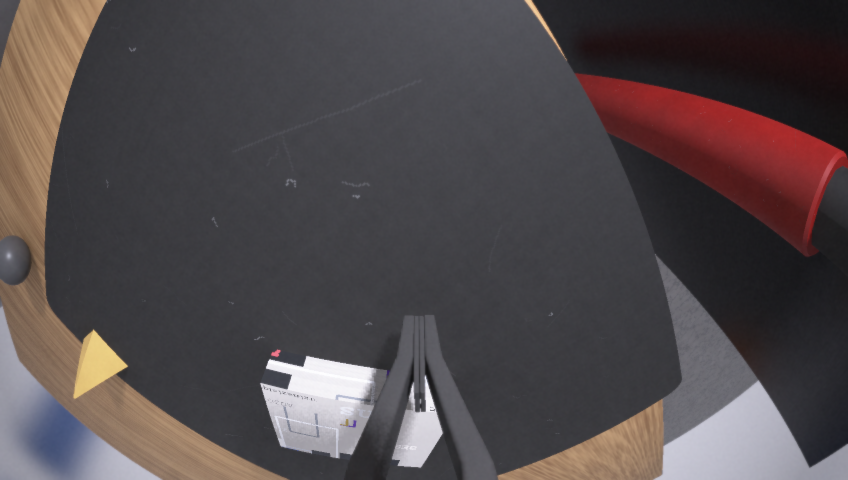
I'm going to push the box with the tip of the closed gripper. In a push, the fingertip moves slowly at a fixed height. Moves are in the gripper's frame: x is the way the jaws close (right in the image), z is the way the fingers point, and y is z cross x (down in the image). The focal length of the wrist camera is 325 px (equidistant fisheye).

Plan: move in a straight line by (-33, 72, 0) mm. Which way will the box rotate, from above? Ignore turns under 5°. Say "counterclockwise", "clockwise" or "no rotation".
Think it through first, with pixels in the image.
The push goes from (419, 327) to (366, 410).
In the image, it goes mostly down.
The center of mass is at (354, 420).
The push's line passes through the center of mass.
Pushing down, through the center of mass, slides it with almost no turn.
Answer: no rotation
